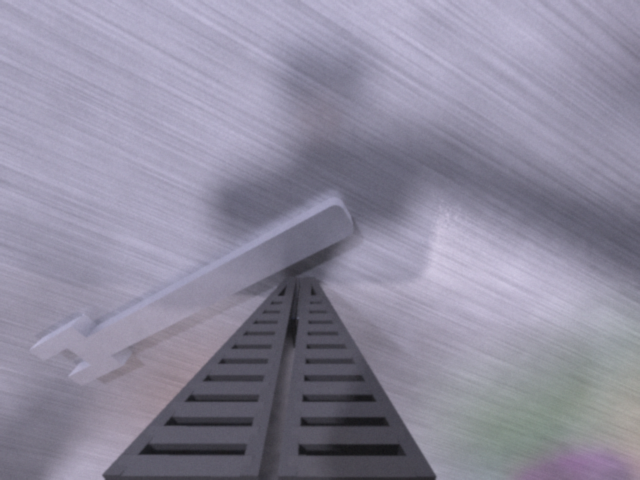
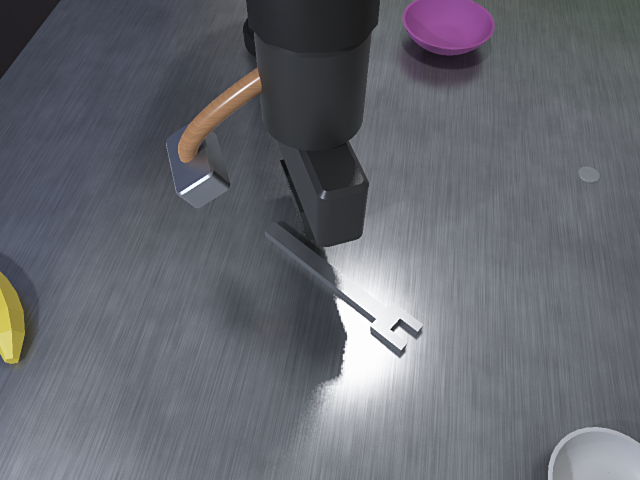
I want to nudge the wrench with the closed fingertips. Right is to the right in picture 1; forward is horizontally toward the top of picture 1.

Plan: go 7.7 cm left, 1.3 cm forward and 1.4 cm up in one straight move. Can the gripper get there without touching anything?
No.
